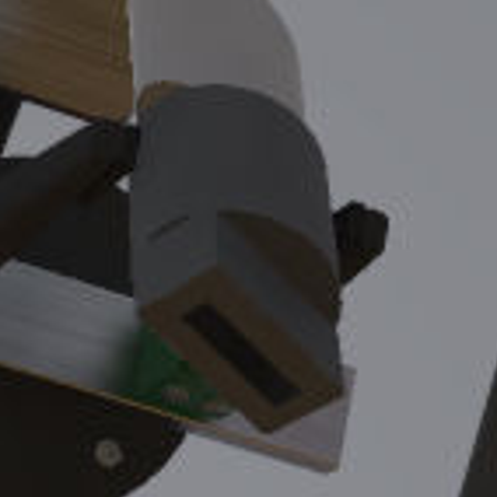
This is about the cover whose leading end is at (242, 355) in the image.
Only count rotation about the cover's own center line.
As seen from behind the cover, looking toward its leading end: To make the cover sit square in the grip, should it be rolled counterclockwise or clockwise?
Clockwise
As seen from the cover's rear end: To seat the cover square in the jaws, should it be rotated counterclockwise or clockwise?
Clockwise
